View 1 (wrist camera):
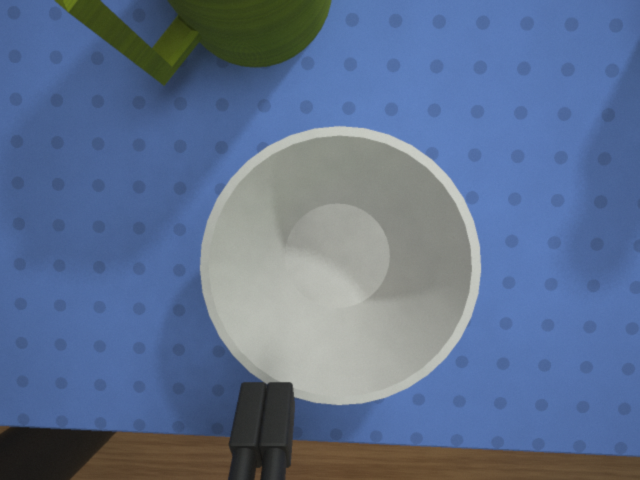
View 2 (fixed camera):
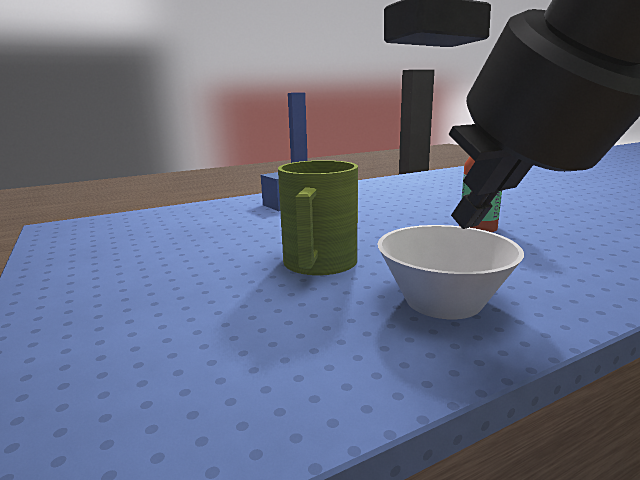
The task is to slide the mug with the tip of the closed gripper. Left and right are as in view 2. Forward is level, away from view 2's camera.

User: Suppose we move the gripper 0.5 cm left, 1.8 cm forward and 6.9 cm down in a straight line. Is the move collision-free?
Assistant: No
